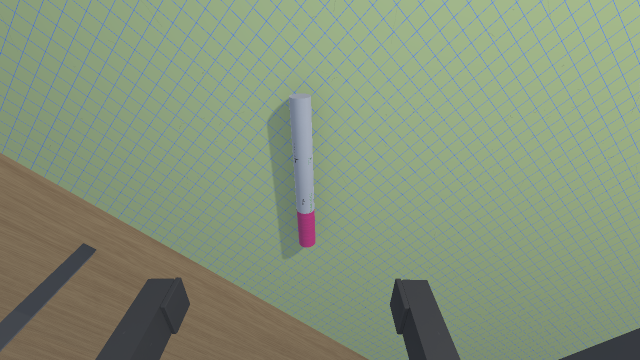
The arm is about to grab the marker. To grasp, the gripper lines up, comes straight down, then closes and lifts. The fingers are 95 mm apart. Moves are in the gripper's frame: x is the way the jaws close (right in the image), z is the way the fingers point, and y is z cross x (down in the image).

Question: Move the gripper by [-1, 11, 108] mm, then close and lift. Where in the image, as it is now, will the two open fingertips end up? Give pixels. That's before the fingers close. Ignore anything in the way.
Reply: [242, 188] and [358, 189]

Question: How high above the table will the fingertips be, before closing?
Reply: 19 mm

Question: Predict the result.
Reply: The fingers miss it, and close on air.

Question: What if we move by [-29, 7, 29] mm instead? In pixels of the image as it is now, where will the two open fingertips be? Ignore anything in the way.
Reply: [158, 254] and [327, 255]

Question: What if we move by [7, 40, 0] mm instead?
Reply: [215, 340] and [393, 340]
